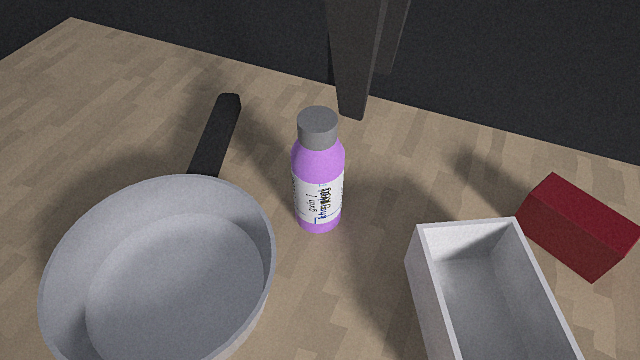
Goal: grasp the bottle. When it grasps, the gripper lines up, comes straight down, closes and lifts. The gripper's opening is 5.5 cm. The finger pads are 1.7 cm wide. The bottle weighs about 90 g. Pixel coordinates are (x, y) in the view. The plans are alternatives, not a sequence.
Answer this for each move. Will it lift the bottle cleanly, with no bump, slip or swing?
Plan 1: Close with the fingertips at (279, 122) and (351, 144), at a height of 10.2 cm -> Yes.
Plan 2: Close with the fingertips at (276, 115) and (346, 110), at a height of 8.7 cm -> No.
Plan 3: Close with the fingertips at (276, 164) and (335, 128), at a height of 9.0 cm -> Yes.
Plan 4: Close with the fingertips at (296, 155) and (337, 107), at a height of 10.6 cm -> Yes.
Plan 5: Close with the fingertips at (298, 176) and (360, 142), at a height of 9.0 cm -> No.
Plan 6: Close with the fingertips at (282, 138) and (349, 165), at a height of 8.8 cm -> Yes.
